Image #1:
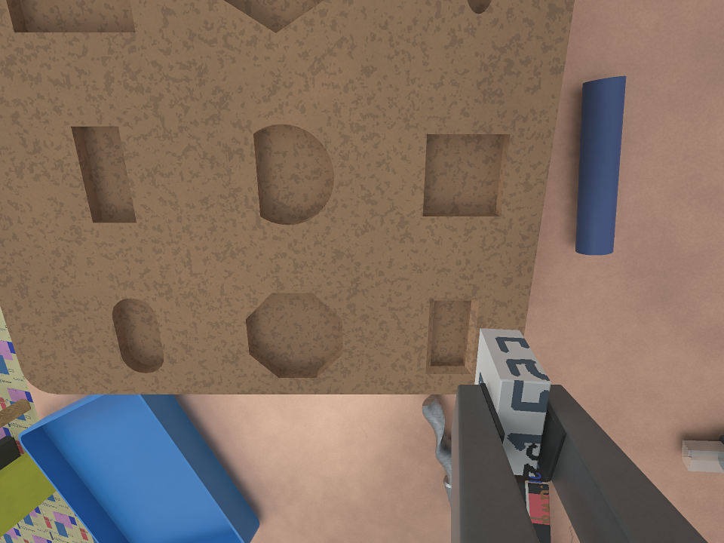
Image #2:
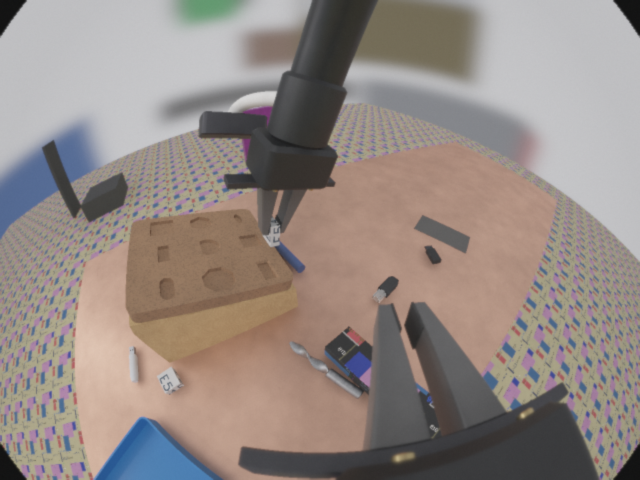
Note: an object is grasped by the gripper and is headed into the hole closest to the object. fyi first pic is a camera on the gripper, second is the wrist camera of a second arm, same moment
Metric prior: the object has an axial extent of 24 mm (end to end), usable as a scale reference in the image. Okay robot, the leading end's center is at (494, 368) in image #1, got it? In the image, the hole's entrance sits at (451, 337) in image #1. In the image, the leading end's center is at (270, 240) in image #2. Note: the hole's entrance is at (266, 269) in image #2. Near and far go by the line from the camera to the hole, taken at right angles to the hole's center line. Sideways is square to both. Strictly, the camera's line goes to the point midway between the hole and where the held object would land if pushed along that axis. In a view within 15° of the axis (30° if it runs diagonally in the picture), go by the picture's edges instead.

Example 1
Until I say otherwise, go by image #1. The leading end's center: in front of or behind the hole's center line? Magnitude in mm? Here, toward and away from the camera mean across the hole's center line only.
In front, 6 mm
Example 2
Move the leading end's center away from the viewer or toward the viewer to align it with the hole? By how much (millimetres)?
Away, 6 mm
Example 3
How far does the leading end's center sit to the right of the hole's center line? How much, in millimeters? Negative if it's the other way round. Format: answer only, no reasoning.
7
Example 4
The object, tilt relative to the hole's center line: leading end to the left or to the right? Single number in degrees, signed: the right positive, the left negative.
5
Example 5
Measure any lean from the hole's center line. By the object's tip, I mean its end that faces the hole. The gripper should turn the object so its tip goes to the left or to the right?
So the tip goes to the left.
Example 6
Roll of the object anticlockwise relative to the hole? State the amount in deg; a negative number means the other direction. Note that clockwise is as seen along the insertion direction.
0
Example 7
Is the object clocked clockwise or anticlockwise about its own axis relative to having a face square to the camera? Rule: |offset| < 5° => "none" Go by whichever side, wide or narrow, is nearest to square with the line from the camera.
Clockwise
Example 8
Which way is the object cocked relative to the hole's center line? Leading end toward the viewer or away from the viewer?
Away
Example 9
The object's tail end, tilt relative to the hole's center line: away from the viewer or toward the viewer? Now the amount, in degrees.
Toward, 5°
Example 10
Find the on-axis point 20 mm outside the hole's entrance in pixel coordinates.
(465, 368)
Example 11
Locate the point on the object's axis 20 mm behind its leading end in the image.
(513, 416)
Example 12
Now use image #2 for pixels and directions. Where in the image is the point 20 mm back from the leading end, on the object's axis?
(270, 224)
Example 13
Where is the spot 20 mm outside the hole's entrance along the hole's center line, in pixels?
(268, 255)
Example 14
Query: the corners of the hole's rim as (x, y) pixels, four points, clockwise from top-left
(257, 262), (267, 260), (277, 276), (266, 278)
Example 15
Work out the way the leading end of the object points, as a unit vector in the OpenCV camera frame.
[-0.13, 0.81, 0.57]
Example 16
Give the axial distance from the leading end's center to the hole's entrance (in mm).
33 mm
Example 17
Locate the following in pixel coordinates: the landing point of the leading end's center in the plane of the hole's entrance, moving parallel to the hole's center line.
(266, 263)
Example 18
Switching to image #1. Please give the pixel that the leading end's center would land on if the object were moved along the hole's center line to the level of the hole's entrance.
(464, 314)
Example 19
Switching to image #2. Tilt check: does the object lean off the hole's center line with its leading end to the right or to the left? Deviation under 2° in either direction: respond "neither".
Right
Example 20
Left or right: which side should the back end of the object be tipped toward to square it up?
Right
